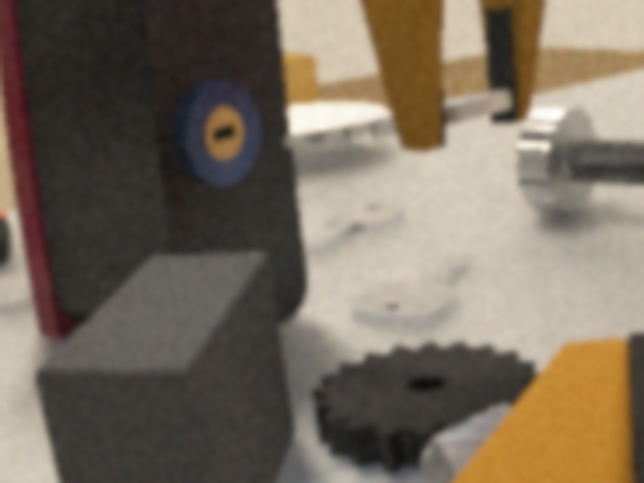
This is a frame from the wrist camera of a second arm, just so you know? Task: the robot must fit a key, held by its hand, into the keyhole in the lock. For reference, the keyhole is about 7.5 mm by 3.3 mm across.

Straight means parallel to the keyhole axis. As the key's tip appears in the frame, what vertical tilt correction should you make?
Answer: Tip tilted up
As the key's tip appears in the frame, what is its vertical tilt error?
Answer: Tip tilted down
